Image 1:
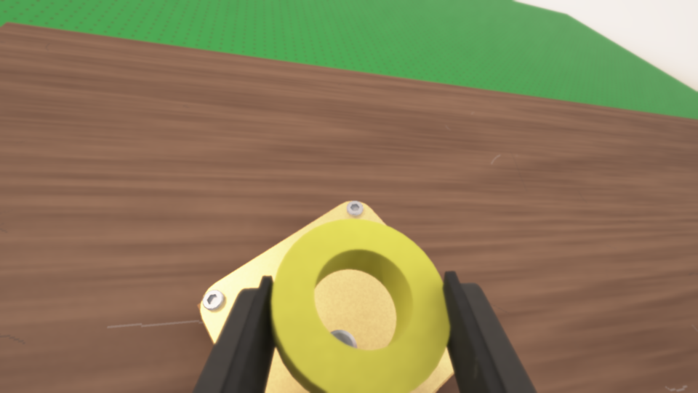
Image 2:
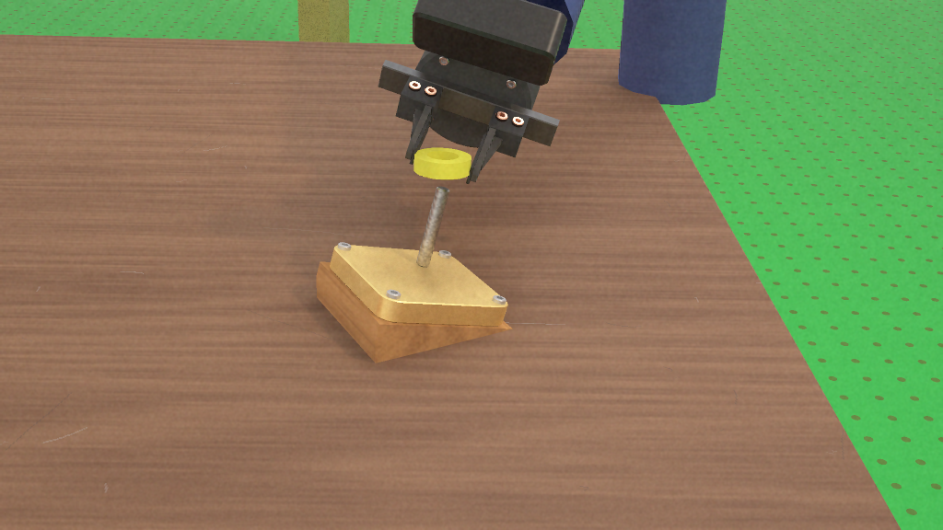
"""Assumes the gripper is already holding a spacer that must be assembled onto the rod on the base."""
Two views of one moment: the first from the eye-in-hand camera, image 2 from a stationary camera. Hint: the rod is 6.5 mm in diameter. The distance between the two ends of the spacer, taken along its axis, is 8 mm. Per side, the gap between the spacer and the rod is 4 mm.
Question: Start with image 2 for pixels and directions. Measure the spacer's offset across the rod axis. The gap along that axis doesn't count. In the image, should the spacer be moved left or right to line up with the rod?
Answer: Right

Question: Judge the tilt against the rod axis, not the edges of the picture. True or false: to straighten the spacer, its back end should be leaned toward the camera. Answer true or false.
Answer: false

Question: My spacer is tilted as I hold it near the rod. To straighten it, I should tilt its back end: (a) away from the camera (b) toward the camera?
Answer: a

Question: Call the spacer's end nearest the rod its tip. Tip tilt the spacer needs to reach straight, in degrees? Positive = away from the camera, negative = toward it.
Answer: -4°

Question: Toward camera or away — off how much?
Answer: 4.1 mm toward the camera.

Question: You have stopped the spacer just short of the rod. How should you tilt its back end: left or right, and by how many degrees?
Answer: Right, 11°
